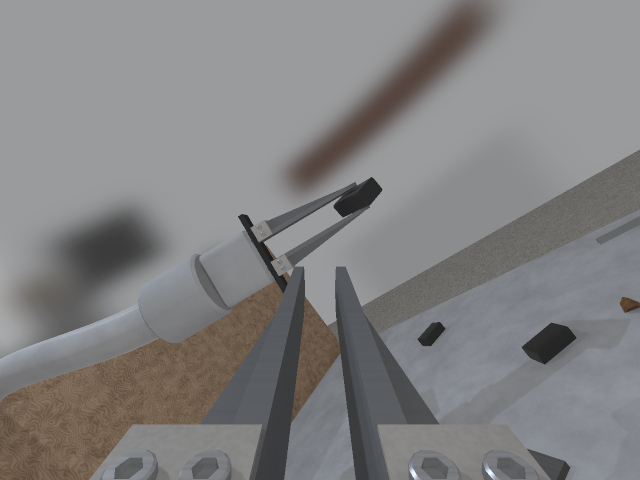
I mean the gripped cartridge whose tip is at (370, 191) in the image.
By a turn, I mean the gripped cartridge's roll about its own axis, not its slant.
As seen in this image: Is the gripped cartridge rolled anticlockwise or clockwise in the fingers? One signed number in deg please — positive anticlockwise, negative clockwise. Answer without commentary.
16
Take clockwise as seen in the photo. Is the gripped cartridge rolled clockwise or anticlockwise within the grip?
anticlockwise
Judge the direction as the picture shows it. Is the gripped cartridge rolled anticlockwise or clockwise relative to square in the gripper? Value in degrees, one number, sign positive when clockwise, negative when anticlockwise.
-16
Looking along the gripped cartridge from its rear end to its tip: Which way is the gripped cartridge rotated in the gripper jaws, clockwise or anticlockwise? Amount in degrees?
clockwise, 16°
